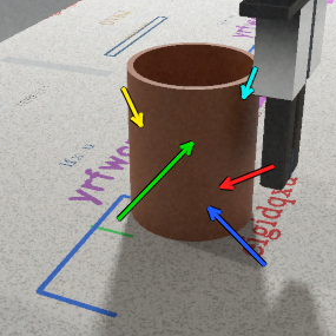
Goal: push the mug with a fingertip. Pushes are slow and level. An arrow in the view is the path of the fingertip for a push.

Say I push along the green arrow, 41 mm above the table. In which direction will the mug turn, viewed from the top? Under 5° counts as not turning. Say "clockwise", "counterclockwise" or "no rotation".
no rotation
